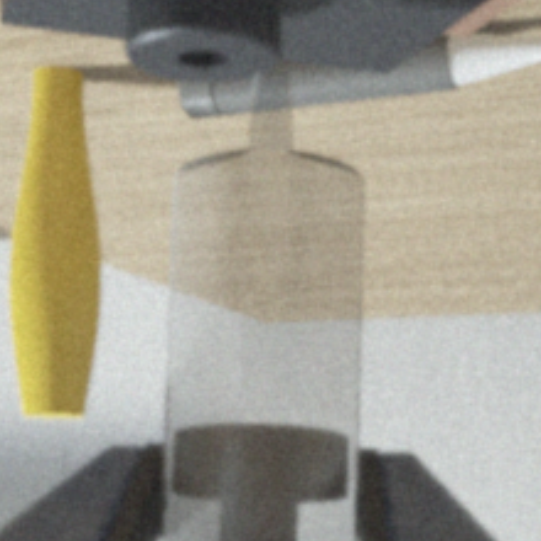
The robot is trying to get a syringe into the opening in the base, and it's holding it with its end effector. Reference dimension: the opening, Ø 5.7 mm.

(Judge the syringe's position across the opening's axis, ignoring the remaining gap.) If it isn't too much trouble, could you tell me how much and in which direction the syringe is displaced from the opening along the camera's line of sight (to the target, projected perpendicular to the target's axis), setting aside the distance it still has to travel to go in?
1.8 mm toward the camera
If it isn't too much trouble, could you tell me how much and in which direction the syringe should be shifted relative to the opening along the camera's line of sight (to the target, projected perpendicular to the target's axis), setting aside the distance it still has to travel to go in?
1.8 mm away from the camera
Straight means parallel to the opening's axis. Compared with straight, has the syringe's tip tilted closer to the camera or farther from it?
Farther from the camera.
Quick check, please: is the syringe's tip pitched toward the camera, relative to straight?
No
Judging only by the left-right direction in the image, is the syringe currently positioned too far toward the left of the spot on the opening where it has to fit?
No
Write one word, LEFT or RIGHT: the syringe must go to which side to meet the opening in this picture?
LEFT
